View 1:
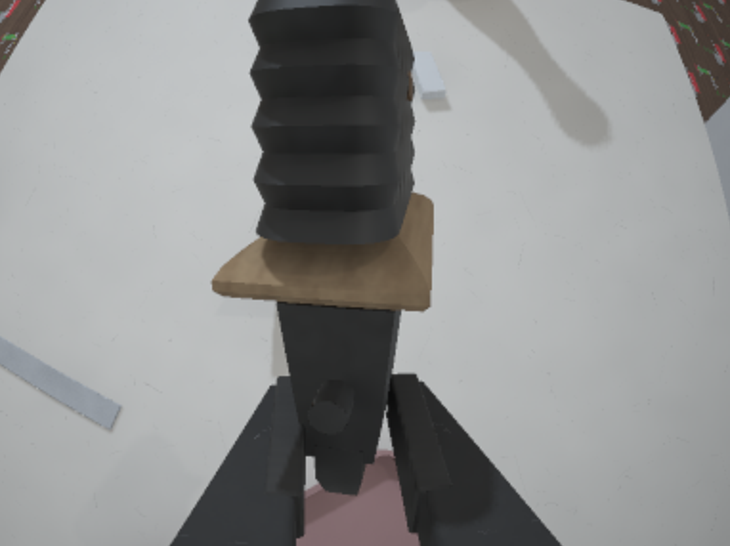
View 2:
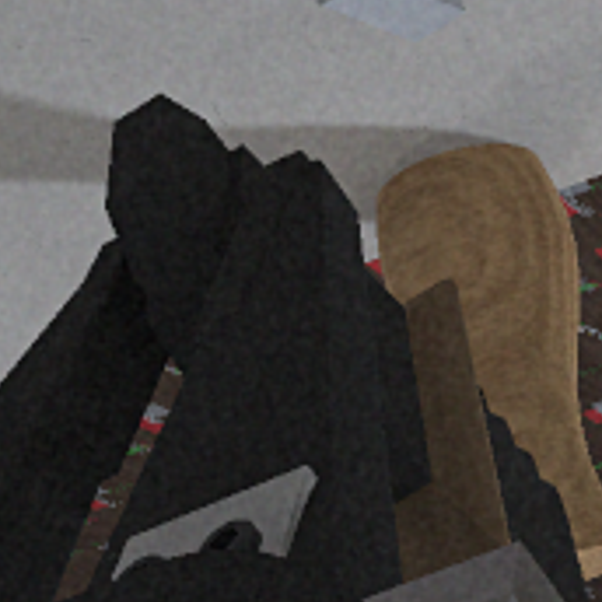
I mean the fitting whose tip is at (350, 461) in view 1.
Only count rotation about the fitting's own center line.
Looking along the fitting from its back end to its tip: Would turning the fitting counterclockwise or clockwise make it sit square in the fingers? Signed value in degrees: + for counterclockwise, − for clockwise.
14

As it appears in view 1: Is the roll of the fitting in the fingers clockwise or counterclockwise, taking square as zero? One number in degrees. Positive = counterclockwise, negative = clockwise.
-14

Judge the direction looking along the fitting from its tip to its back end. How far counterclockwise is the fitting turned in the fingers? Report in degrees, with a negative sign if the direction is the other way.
14
